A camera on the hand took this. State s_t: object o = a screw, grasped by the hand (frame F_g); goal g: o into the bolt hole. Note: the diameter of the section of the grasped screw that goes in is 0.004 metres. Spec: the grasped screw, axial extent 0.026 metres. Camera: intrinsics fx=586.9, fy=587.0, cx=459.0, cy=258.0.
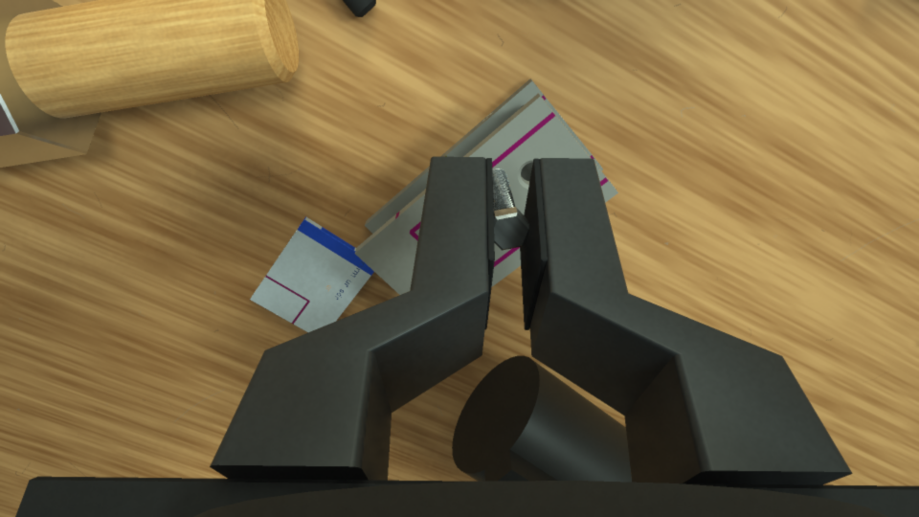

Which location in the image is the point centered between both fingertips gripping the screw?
x=507, y=202

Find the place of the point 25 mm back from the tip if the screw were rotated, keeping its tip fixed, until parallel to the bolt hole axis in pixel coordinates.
x=505, y=229

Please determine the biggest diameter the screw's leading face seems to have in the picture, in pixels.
19 px

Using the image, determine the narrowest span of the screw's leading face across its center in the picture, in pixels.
18 px

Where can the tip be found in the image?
x=497, y=177

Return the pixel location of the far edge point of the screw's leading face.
x=499, y=185

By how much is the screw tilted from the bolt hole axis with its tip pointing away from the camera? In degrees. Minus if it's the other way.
0

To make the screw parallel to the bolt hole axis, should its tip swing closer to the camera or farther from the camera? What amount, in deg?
0°

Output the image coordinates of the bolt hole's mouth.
x=533, y=175

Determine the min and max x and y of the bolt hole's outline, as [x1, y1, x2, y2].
[520, 163, 545, 186]

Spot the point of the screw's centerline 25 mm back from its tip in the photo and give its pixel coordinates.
x=508, y=229

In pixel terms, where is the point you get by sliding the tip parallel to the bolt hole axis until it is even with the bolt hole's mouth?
x=493, y=153

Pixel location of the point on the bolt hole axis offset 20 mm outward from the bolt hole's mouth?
x=543, y=209

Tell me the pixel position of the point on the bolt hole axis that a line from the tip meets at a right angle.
x=541, y=200

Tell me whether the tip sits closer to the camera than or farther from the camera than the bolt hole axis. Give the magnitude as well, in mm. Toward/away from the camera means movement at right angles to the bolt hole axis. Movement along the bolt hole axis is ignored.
closer, 7 mm

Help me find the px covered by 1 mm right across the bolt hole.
4.4
